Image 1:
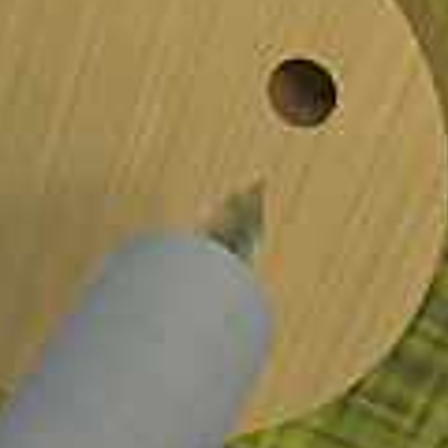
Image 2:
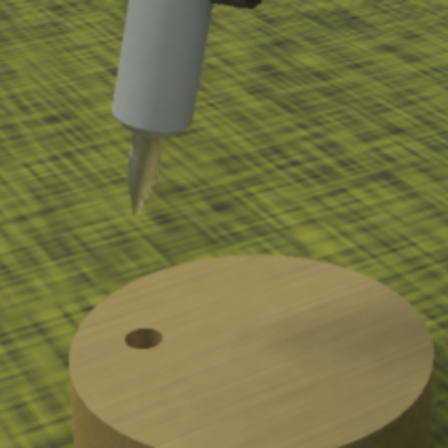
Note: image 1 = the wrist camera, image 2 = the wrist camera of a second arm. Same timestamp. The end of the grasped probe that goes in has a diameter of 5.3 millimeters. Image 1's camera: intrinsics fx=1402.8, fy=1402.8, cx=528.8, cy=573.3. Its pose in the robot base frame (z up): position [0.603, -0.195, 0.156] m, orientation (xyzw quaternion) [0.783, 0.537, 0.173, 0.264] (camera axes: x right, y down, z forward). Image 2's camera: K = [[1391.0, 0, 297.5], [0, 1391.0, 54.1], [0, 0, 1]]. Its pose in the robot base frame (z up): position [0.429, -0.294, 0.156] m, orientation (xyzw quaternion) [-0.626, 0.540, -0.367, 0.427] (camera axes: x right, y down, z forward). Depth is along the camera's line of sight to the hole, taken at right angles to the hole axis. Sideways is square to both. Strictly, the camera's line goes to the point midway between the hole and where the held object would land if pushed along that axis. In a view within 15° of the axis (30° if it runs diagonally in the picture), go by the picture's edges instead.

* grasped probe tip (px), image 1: (258, 181)
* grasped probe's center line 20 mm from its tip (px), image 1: (181, 316)
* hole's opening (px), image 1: (302, 93)
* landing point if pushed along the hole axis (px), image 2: (141, 340)
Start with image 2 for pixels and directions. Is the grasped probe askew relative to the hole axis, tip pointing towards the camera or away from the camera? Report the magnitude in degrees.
1.4° towards
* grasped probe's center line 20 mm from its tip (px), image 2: (153, 110)
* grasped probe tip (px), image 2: (135, 216)
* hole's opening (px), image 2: (143, 338)
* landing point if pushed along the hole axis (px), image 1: (301, 85)
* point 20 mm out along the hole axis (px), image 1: (269, 167)
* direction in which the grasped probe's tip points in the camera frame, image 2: [-0.19, 0.93, 0.31]
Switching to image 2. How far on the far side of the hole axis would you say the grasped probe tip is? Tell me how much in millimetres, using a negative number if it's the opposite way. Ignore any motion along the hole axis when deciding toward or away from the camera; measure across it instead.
-0.6
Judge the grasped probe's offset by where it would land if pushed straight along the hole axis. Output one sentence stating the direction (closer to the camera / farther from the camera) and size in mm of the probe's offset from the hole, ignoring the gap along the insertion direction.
The probe is 0.6 mm closer to the camera.
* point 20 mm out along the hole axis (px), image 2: (139, 240)
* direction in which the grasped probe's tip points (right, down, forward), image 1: [0.15, -0.70, 0.70]
